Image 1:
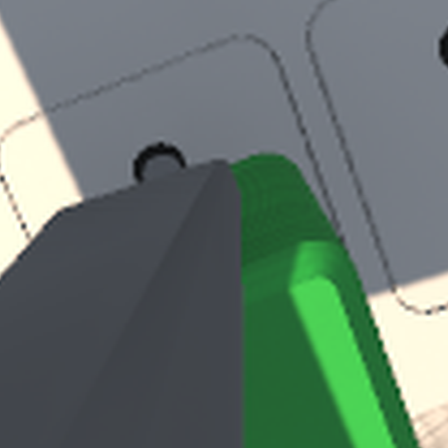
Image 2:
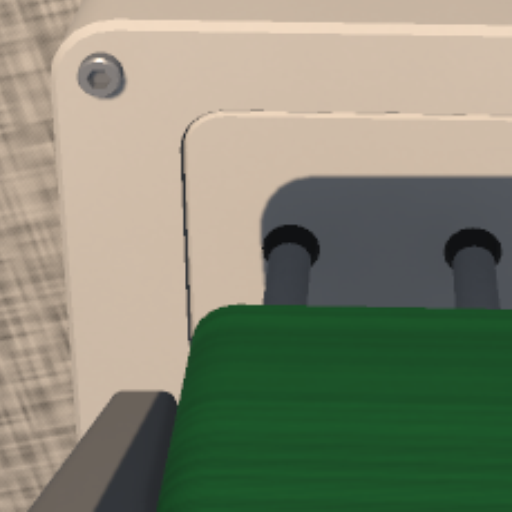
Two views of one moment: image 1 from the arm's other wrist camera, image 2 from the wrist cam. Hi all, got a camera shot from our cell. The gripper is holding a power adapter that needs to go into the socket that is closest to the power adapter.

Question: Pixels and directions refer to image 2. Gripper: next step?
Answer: It's lined up and straight, so guide it straight in.
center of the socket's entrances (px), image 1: (189, 240)
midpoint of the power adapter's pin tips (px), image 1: (191, 244)
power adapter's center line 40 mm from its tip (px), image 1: (255, 413)
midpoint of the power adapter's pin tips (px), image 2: (381, 259)
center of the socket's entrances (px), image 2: (381, 250)
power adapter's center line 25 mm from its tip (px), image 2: (379, 472)
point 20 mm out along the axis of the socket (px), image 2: (379, 410)
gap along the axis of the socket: 0.11 cm
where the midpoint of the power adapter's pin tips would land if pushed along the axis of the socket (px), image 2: (381, 251)
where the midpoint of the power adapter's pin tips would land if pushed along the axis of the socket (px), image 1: (189, 240)
